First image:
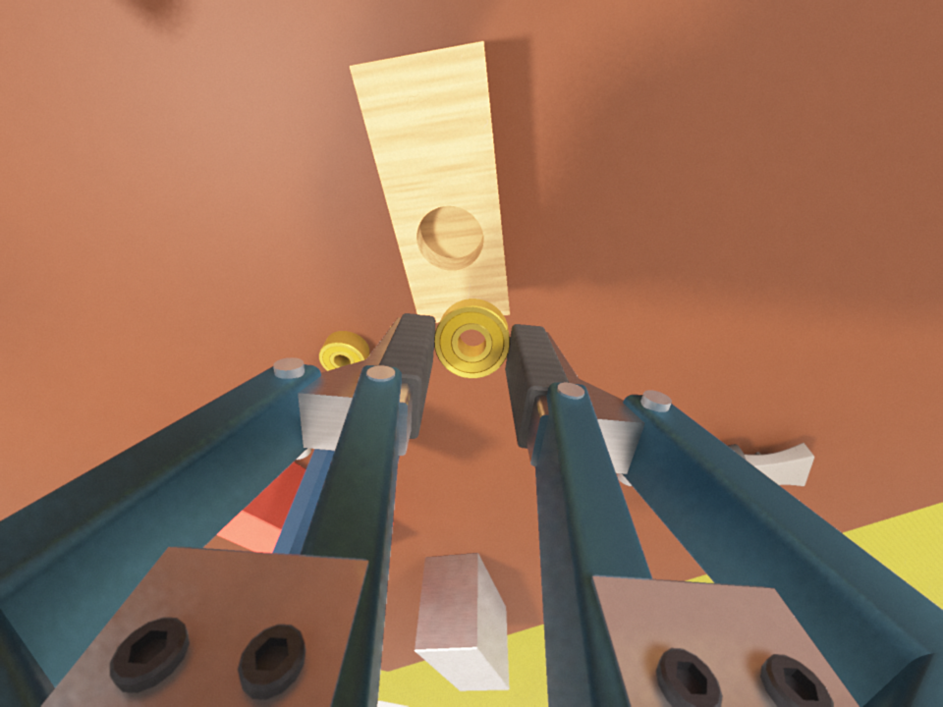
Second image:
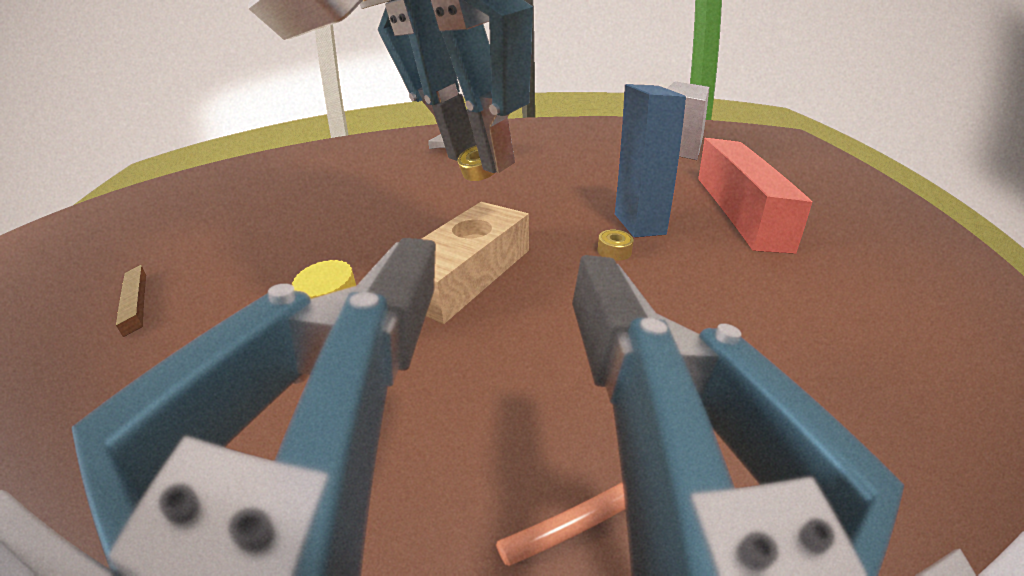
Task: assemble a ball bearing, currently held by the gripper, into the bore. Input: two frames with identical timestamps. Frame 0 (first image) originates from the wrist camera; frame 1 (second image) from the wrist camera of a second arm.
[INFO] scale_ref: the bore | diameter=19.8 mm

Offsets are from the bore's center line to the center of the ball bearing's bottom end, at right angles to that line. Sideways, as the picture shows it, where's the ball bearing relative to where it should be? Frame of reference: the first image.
Too far right
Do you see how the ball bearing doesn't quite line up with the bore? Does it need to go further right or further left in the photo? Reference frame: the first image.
It needs to go further left.
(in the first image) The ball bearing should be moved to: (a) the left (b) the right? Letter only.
a
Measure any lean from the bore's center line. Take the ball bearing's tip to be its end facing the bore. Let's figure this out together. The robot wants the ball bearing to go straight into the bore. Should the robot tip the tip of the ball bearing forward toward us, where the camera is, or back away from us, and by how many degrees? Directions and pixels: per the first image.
Forward toward us, 19.2 degrees.
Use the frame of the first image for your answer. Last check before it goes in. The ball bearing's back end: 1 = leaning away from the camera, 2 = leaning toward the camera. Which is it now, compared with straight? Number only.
2
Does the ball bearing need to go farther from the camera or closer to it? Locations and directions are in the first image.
Closer to the camera, by 15.0 mm.
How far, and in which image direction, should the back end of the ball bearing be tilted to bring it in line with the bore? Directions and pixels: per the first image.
3.0° to the right
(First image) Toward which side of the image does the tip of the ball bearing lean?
Right
